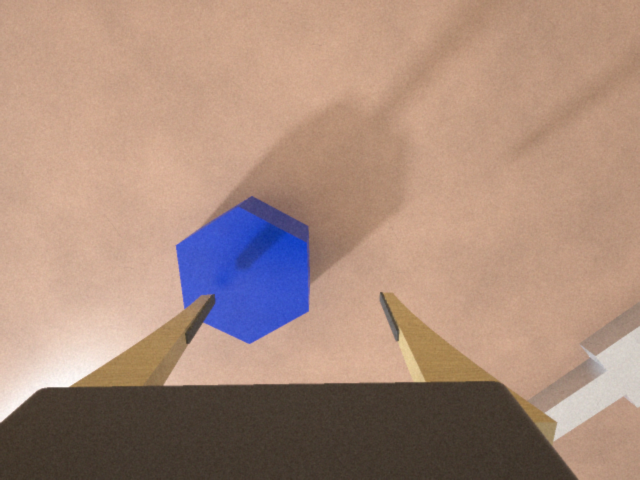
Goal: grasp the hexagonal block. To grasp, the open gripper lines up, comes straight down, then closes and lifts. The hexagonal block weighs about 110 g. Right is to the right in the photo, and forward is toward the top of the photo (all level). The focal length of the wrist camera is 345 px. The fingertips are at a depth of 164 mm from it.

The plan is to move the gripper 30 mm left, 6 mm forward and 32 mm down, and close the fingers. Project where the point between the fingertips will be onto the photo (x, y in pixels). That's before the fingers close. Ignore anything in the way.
(246, 263)

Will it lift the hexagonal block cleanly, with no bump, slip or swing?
Yes.

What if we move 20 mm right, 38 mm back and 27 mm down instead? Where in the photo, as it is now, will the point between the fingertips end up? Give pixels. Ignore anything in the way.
(336, 337)

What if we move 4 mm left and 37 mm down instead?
(293, 269)

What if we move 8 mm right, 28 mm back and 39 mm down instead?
(315, 312)
